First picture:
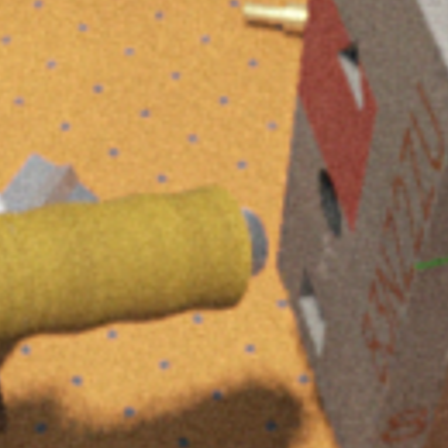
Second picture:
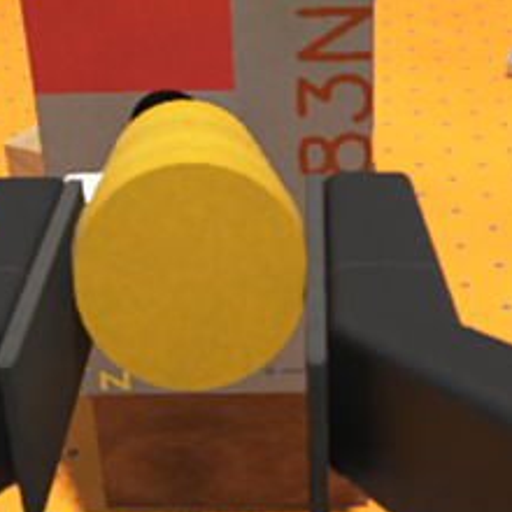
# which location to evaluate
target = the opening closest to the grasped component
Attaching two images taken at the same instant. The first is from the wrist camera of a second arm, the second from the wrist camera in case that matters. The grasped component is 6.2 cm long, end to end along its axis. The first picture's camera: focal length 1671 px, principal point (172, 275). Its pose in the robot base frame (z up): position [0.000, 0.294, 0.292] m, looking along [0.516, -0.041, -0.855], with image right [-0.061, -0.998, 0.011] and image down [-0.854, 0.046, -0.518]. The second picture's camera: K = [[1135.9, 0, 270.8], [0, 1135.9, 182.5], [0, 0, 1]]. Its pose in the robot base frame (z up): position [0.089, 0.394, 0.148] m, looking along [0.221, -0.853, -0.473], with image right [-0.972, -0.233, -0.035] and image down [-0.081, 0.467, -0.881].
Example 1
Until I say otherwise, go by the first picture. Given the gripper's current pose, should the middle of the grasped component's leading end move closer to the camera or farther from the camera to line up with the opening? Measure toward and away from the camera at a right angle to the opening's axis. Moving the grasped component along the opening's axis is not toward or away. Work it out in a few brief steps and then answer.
The first picture: tip at (250, 242), opening at (329, 202)
The second picture: tip at (185, 171), opening at (169, 125)
Let g be the gap along the axis, d the offset away from the first picture's camera, and s the offset downward in the first picture
s ≈ 3.2 mm
In the first picture it looks 12.8 mm out along the axis: 0.97 g + 0.24 d = 12.8
In the second picture it looks 5.2 mm out along the axis: 0.44 g + 0.87 d + 0.21 s = 5.2
Solving: g = 13.6 mm, d = -1.7 mm
Answer: Farther
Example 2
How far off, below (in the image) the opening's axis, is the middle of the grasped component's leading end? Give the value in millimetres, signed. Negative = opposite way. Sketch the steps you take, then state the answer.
Tip at (250, 242), opening at (329, 202)
Gap along the axis ≈ 13.7 mm
Pushed straight in, it lands at (337, 223)
Its miss has a component of 21.4 px down in the image
Scale that way ≈ 6.6 px/mm
Offset = 21.4 / 6.6 = 3.2 mm
Answer: 3.2
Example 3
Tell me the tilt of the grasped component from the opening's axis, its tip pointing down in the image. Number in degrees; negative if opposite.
4
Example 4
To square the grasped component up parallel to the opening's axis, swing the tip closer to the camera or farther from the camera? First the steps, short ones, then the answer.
If it were straight, the grasped component would be seen about 79° from end-on
It's seen about 58° from end-on
Its tail end leans 79 - 58 = 21° closer to the camera, so its tip points farther from the camera
Answer: Closer
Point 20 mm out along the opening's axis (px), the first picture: (203, 231)
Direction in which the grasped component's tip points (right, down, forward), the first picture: [0.86, -0.13, 0.49]
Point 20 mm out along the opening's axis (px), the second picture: (151, 194)
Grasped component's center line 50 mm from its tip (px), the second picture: (190, 247)
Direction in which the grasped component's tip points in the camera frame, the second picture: [-0.08, -0.14, 0.99]
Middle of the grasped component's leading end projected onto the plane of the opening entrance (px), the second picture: (195, 125)
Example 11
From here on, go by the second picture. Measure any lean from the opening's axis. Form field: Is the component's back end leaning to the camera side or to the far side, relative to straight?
The back end leans 21° to the camera side.
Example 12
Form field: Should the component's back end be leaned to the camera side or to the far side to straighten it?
The back end should be leaned 21° to the far side.
